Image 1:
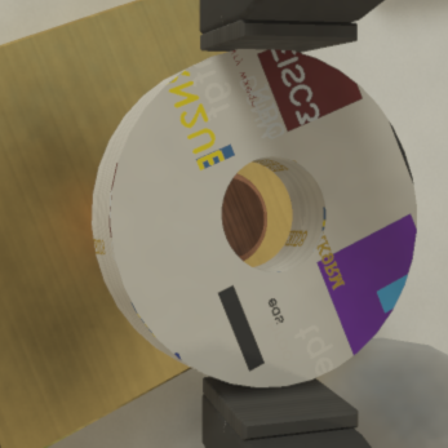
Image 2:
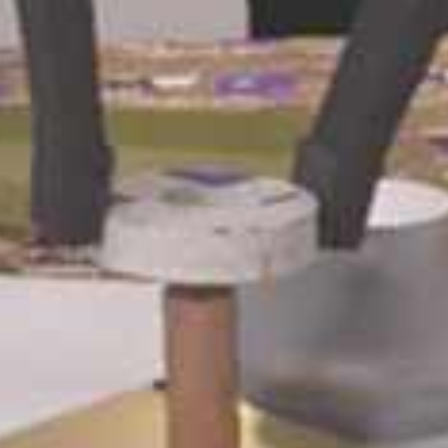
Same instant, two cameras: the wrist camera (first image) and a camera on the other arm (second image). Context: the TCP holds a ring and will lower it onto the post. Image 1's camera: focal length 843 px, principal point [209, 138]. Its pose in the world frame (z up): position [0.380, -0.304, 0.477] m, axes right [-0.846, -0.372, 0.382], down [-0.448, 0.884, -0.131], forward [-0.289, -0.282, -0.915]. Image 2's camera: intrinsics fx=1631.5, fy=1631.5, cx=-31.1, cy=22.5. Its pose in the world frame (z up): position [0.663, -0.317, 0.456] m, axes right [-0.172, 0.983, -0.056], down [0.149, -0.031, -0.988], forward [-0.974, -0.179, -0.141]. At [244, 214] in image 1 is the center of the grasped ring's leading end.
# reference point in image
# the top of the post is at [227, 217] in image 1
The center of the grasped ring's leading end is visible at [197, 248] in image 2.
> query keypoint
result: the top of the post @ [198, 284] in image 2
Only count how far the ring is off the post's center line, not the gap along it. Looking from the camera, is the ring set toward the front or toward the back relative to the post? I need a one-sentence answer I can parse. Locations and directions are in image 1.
It is set toward the front.

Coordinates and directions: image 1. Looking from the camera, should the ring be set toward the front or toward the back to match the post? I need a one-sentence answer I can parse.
It should be set toward the back.

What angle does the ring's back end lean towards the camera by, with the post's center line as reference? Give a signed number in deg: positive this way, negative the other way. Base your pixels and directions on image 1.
1.4

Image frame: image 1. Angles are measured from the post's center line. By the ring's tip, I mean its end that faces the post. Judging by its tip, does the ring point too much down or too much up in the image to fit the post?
up

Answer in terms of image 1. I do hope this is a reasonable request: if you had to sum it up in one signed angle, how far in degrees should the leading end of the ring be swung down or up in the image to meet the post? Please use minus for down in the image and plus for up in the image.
-2.5°

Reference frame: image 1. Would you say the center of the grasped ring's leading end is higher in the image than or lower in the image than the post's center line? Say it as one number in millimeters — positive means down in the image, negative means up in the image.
0

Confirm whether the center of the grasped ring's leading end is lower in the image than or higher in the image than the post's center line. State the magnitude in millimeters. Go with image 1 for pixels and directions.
0 mm

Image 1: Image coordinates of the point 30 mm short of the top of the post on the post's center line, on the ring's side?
[320, 207]

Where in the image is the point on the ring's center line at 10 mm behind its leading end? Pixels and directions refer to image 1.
[272, 214]

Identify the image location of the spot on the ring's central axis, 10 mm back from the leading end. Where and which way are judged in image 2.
[198, 201]

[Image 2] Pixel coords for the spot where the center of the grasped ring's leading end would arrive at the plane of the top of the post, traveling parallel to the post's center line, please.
[198, 285]

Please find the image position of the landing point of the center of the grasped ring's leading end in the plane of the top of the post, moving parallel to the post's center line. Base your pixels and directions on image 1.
[223, 216]

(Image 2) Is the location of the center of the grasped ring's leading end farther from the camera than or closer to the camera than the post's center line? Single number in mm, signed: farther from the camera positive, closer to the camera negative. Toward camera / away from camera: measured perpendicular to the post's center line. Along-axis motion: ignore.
-1

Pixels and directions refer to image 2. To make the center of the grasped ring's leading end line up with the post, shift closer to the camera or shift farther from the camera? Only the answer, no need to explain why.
farther

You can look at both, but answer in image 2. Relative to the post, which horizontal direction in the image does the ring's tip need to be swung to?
Right
